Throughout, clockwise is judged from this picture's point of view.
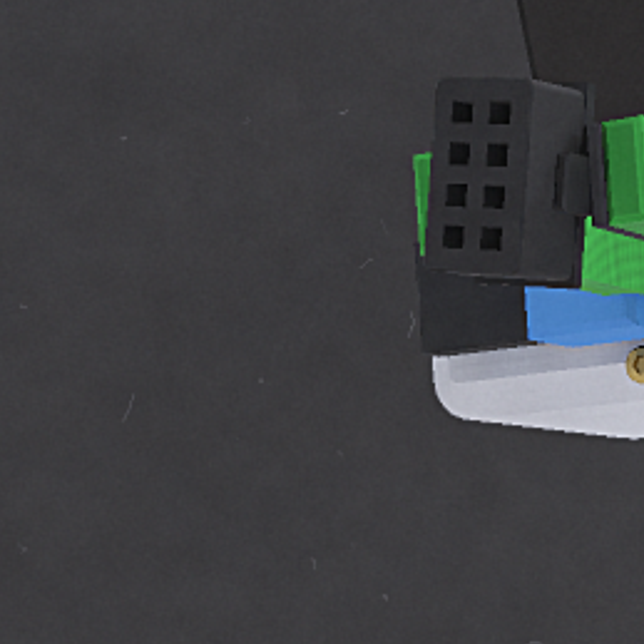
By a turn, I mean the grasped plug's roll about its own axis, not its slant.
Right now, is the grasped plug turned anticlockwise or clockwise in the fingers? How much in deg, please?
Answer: 10.5° clockwise
